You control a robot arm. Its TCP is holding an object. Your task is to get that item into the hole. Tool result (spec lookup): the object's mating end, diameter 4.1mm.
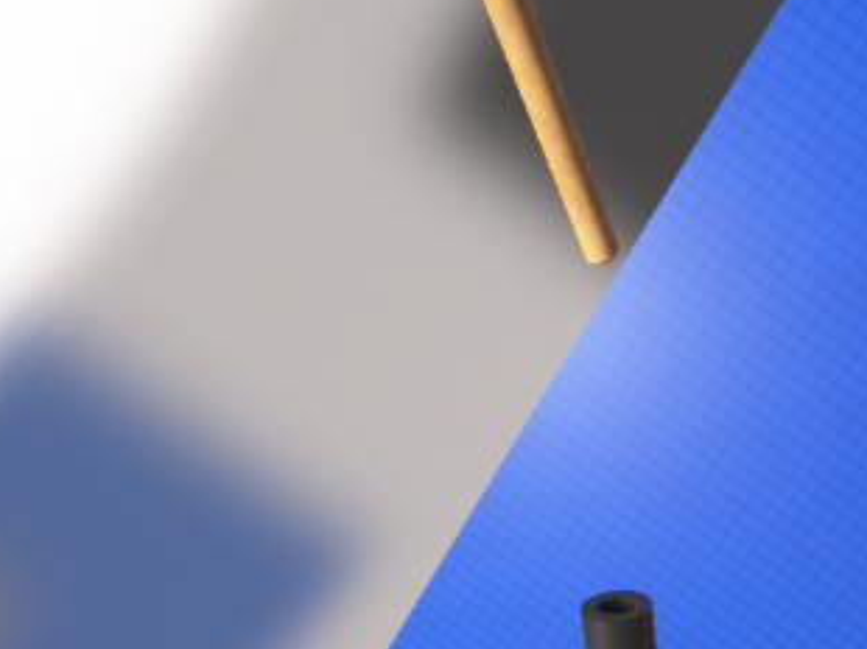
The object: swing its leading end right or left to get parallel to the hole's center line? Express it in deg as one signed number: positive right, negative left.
-15

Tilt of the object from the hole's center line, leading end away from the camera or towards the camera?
Away

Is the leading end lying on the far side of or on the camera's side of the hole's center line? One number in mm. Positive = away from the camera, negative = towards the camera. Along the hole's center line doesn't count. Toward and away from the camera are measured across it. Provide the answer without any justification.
+7.2
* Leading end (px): (605, 257)
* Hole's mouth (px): (616, 605)
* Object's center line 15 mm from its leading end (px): (556, 131)
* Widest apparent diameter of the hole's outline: 38 px
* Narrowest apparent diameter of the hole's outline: 16 px
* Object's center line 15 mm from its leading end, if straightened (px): (591, 113)
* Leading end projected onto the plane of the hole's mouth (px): (636, 580)
